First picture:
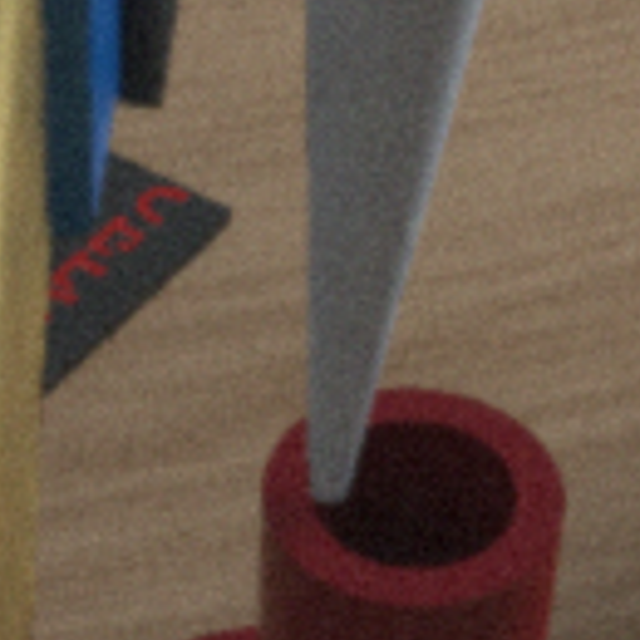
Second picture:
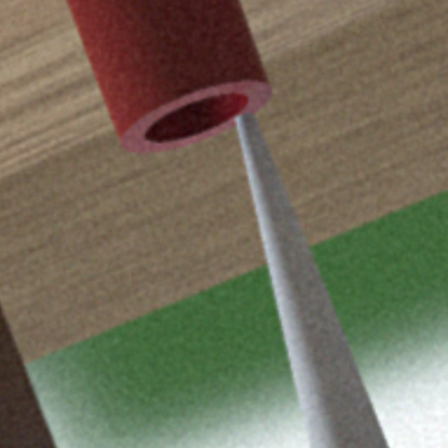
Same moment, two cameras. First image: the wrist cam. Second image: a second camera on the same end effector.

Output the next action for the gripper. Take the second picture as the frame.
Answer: Tilt the gripped dropper's tail end 3° right, pivoting on its tip. Move the gripped dropper 5 mm left and 1 mm towards the camera. Then guide it straight in.
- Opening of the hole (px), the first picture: (413, 492)
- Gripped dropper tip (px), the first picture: (327, 488)
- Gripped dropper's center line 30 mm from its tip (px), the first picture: (382, 78)
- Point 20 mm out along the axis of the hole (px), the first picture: (434, 234)
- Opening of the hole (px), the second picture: (196, 118)
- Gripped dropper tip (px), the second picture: (244, 116)
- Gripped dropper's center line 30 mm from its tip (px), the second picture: (334, 403)
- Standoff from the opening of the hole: 1 mm
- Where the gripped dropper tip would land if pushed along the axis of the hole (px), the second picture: (240, 104)
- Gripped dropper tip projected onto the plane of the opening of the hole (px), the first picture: (326, 502)
